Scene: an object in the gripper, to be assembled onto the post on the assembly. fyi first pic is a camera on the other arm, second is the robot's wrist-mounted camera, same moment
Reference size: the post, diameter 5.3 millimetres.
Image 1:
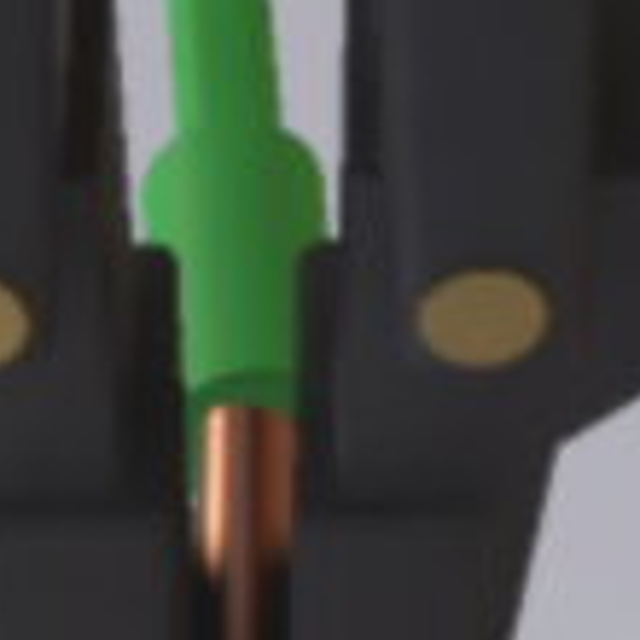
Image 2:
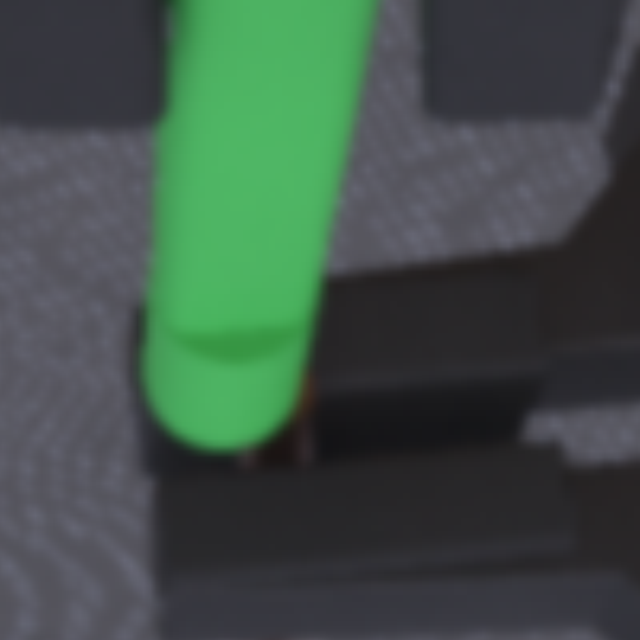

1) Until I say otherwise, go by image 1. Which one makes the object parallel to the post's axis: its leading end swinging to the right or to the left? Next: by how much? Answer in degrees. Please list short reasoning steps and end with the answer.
Leading end at [253, 445]
30 mm back along its center line: [220, 38]
If it were straight, that would be at [261, 54]
The difference has a component of 41.4 px to the left
At about 17.14 px/mm, that's 41.4 / 17.14 = 2.4 mm
Its back end leans asin(2.4 / 30) = 5° that way, so its leading end points to the right
Answer: 5° left
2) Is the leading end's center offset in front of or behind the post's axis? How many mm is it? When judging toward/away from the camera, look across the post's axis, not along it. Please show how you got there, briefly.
Image 1: leading end at [253, 445], post at [246, 442]
Image 2: leading end at [221, 375], post at [276, 391]
Let g be the gap along the axis, d the offset away from image 1's camera, and s the offset to the right in image 1
s ≈ 0.4 mm
In image 1 it looks -0.2 mm out along the axis: 0.72 g - 0.69 d = -0.2
In image 2 it looks -3.7 mm across the axis (right is positive): -0.98 d - 0.18 s = -3.7
Solving: g = 3.3 mm, d = 3.7 mm
Answer: 3.7 mm behind
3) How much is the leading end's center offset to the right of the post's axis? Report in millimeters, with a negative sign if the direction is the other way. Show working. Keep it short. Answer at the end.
Leading end at [253, 445], post at [246, 442]
Gap along the axis ≈ 3.3 mm
Pushed straight on, it lands at [252, 493]
Its miss has a component of 7.2 px to the right
Scale that way ≈ 19.06 px/mm
Offset = 7.2 / 19.06 = 0.4 mm
Answer: +0.4
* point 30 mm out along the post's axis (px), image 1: [255, 38]
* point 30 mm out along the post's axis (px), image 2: [281, 198]
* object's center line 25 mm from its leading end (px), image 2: [238, 242]
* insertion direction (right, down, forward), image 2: [-0.01, 0.32, 0.95]
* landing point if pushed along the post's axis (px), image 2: [222, 393]
